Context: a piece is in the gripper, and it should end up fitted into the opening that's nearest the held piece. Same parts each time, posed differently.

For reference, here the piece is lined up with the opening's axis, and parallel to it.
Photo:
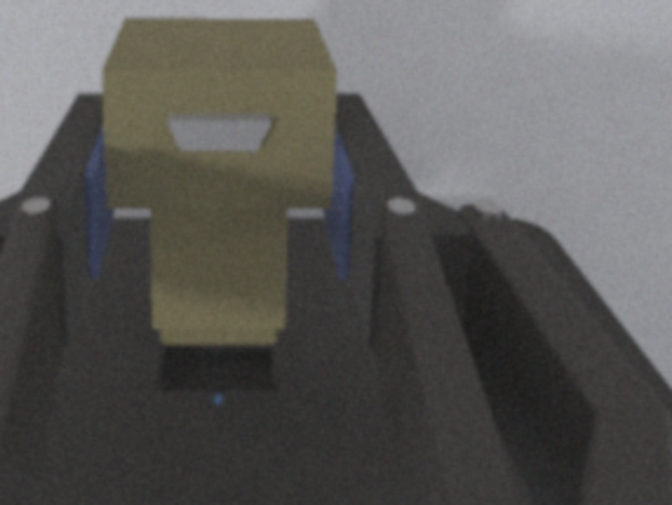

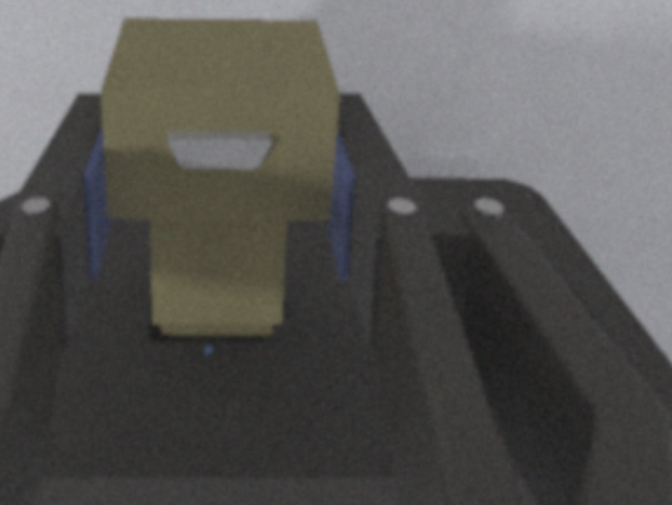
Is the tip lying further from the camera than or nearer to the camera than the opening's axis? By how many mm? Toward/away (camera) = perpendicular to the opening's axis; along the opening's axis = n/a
0.1 mm further
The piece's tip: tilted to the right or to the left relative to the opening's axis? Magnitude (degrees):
0 degrees
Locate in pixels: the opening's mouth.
(209, 312)

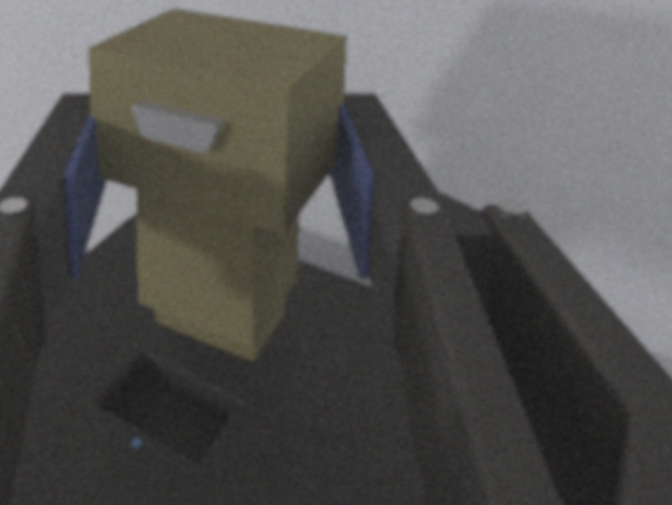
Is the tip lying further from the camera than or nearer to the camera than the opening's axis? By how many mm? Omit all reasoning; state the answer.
13.4 mm further
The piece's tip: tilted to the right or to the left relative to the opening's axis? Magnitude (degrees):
1 degree right
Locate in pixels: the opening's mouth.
(169, 401)

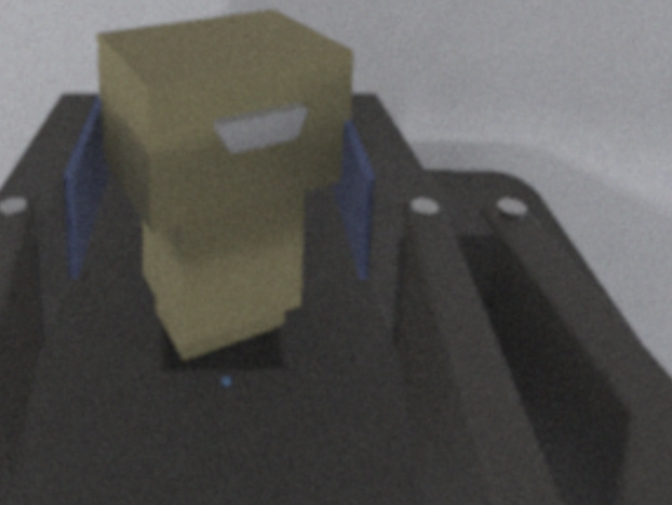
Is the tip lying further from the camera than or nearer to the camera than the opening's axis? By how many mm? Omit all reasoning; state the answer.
2.2 mm further
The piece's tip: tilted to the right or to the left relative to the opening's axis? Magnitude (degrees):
6 degrees right
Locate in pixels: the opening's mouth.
(222, 334)

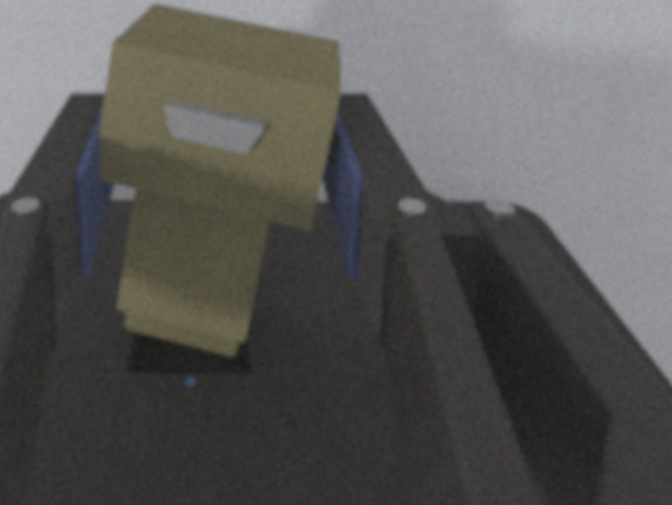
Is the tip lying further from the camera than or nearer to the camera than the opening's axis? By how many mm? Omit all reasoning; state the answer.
3.7 mm further
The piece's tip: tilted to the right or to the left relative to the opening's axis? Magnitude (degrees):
9 degrees left
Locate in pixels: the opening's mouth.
(192, 341)

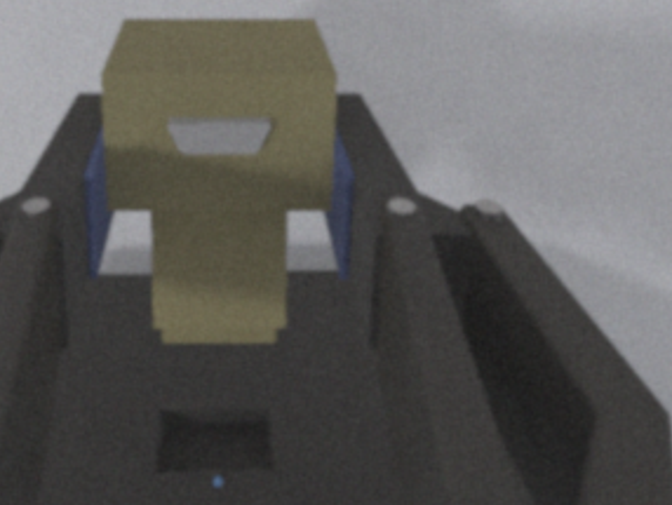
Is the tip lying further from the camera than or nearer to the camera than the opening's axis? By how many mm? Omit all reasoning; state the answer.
7.6 mm further
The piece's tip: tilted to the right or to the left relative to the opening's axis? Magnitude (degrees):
0 degrees
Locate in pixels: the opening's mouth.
(216, 435)

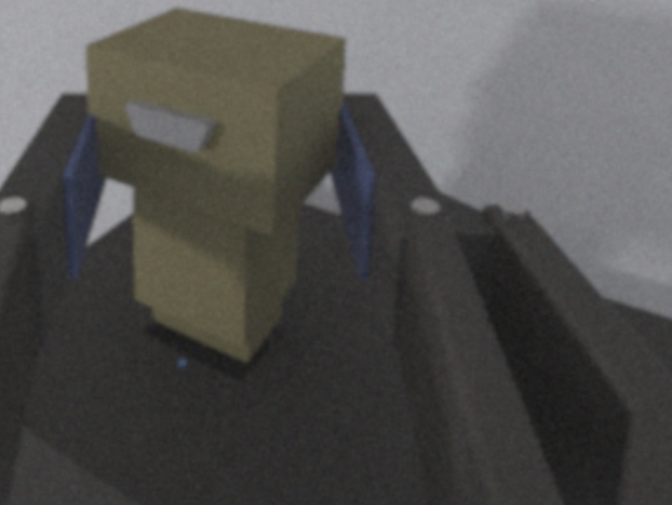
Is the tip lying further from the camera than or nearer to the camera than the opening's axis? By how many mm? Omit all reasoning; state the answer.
1.8 mm further
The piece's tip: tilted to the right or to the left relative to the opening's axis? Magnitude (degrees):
2 degrees left
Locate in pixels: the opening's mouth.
(213, 331)

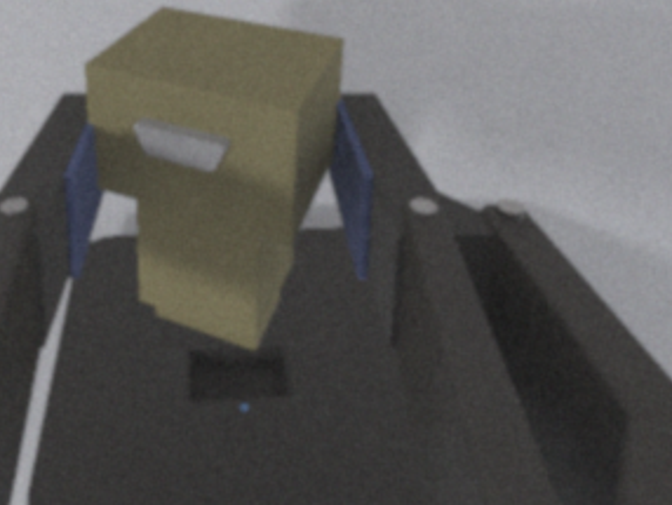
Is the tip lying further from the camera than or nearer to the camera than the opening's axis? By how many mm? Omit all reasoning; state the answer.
10.6 mm nearer
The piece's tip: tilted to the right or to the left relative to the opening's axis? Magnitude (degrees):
0 degrees
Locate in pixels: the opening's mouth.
(240, 369)
